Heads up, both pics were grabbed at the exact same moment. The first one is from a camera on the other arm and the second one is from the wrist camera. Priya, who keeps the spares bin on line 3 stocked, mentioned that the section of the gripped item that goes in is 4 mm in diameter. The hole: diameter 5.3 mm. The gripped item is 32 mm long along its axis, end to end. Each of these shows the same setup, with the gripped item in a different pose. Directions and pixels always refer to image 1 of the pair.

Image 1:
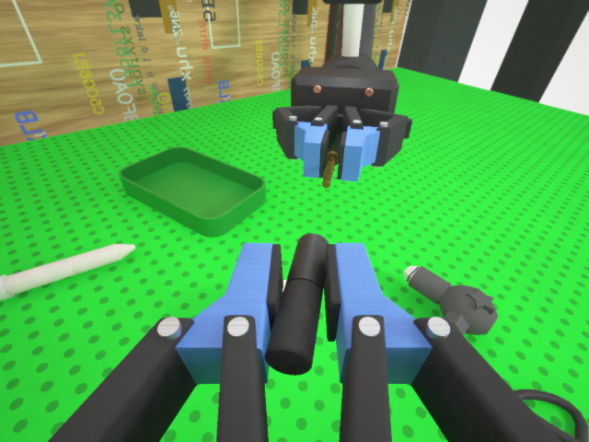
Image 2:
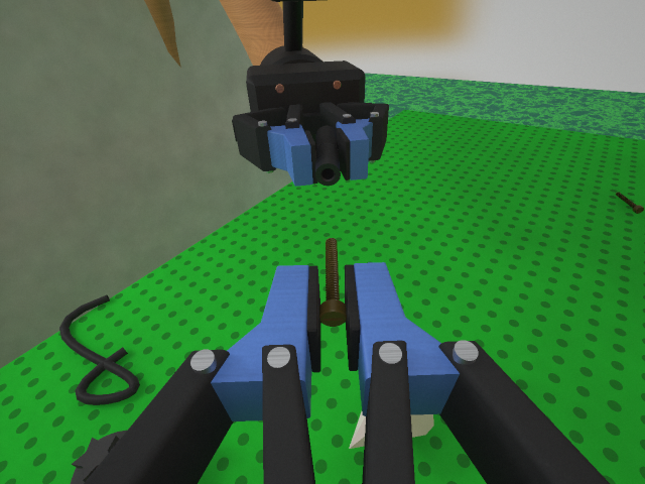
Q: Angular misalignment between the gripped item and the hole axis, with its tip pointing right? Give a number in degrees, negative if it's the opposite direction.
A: -0.6

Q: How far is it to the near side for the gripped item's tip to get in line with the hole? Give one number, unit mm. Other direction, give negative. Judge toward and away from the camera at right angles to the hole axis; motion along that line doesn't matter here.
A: +0.3

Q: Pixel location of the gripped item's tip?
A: [326, 184]

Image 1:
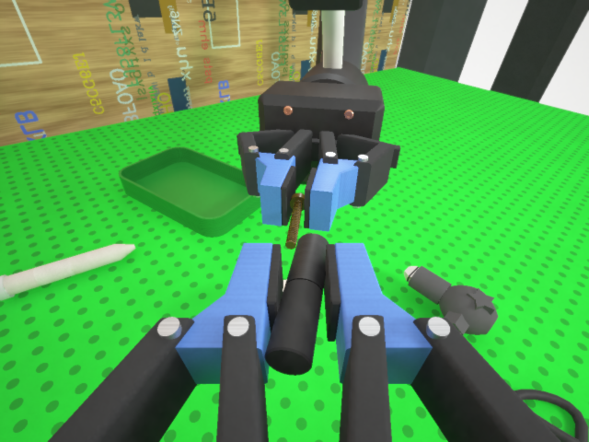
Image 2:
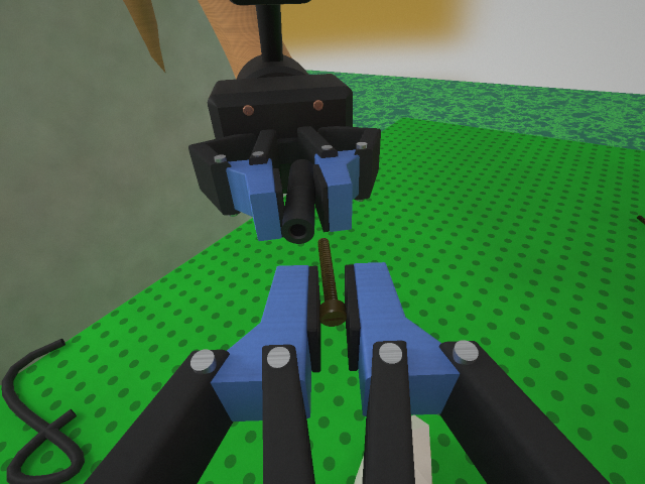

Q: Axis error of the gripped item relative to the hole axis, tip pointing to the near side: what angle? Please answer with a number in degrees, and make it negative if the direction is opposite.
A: +1.2

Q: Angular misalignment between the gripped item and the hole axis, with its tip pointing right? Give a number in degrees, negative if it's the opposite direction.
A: +4.5

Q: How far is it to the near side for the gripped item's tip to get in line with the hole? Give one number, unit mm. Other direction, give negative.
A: +4.5

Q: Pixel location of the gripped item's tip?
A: [290, 245]

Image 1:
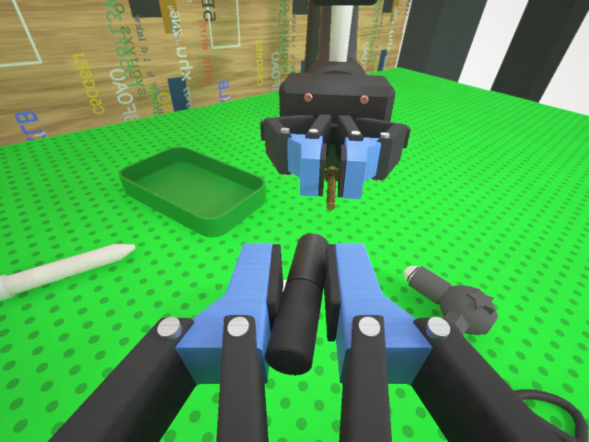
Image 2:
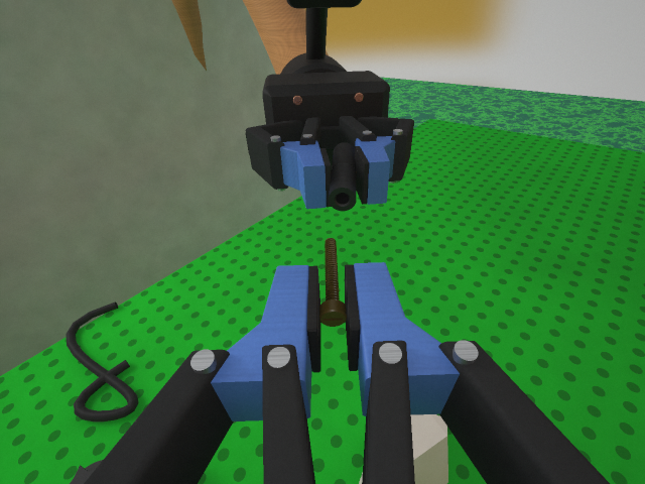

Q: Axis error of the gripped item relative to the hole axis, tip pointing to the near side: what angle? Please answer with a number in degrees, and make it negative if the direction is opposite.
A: +1.0

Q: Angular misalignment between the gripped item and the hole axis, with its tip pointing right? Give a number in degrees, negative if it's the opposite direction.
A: +4.2

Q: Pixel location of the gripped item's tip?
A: [330, 206]
